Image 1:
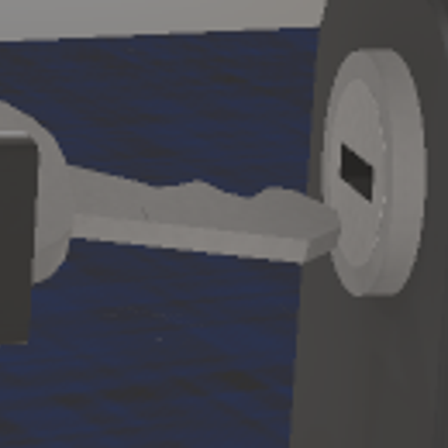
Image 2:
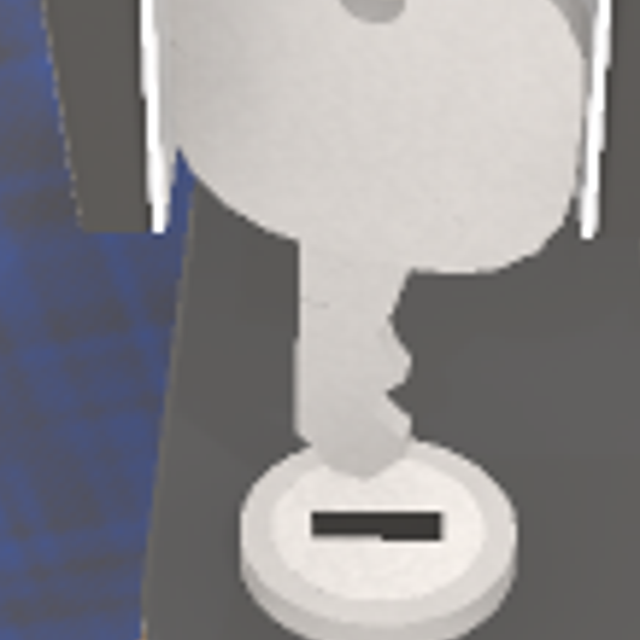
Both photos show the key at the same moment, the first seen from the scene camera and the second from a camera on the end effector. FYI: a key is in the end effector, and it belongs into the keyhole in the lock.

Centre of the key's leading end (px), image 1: (336, 229)
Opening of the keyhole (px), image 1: (356, 172)
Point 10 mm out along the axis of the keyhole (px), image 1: (224, 173)
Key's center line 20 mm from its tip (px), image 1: (68, 197)
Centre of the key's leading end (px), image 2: (355, 466)
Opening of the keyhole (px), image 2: (377, 525)
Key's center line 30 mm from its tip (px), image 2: (372, 115)
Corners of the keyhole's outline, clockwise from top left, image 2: (312, 510), (442, 512), (443, 541), (311, 538)
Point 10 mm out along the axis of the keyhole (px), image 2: (378, 407)
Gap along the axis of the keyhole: 2 mm
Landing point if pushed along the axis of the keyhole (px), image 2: (355, 485)
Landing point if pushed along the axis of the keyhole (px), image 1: (359, 228)
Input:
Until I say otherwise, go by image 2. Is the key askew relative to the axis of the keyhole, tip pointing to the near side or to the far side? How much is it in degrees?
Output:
Far side, 7°
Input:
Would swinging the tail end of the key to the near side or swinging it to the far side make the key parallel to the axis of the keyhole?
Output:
Far side
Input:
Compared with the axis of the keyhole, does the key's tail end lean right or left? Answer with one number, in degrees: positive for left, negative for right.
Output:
-2
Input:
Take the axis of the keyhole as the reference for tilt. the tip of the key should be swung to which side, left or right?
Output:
right
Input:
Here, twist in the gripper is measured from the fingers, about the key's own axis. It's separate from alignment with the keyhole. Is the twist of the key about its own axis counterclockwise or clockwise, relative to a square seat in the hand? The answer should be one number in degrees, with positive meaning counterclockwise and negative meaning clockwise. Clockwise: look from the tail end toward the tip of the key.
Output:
-17
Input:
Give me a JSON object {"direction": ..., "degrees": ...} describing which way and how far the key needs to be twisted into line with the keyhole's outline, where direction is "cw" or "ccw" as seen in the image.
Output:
{"direction": "ccw", "degrees": 17}
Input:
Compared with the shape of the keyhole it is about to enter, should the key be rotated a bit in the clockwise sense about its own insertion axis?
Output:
No
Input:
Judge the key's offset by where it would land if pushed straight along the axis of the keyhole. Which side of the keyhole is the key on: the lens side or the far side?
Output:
the far side
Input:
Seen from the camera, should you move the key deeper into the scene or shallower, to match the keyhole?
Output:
Shallower
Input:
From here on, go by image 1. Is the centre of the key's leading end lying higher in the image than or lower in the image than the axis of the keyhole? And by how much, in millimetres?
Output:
Lower, 4 mm
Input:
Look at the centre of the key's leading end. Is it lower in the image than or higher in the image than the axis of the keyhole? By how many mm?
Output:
Lower, 4 mm
